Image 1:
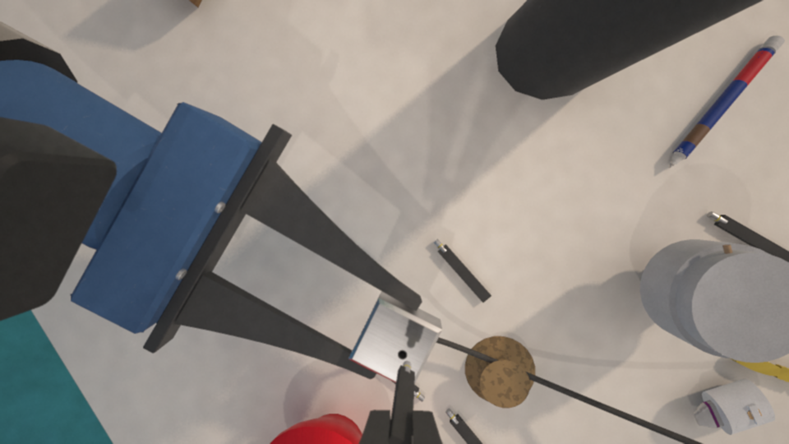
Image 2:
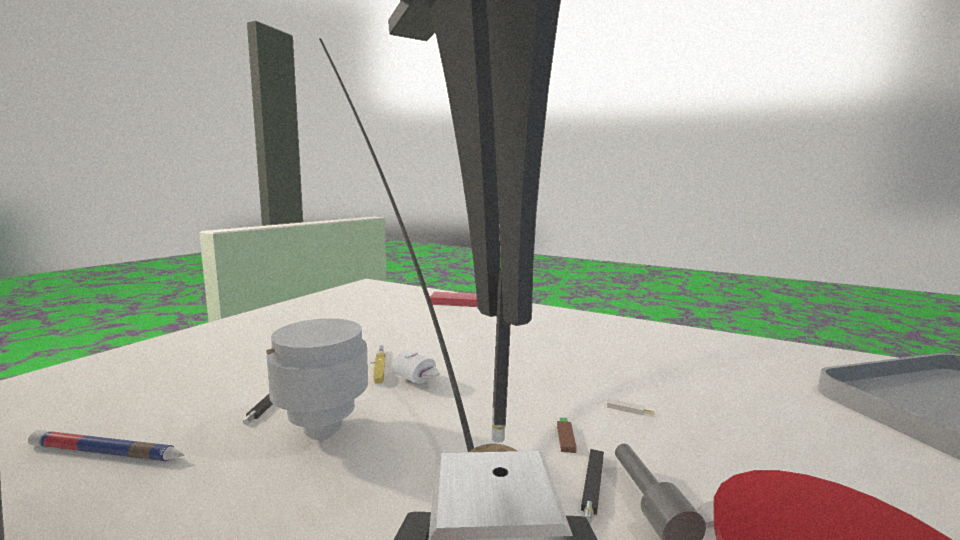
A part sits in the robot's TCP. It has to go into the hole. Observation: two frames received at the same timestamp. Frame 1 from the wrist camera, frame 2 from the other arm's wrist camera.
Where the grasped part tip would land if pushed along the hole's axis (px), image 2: (497, 466)
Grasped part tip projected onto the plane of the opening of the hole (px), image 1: (407, 356)
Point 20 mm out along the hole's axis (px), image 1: (399, 376)
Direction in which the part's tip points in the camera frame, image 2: [-0.04, 0.99, 0.12]
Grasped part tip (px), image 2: (497, 439)
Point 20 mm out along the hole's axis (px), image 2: (502, 404)
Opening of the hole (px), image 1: (402, 354)
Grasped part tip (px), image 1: (407, 364)

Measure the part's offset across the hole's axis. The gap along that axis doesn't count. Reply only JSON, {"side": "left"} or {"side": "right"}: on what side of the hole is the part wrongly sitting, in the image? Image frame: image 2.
{"side": "left"}

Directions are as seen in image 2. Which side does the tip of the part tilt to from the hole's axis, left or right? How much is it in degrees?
1° left

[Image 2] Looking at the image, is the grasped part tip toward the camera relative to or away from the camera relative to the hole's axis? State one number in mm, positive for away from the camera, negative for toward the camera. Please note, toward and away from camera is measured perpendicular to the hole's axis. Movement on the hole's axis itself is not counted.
2.3

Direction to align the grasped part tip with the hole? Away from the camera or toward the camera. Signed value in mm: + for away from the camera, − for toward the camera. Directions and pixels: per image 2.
-2.3
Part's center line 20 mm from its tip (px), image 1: (404, 390)

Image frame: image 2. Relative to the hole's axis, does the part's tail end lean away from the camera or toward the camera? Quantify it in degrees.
0°
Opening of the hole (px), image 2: (500, 472)
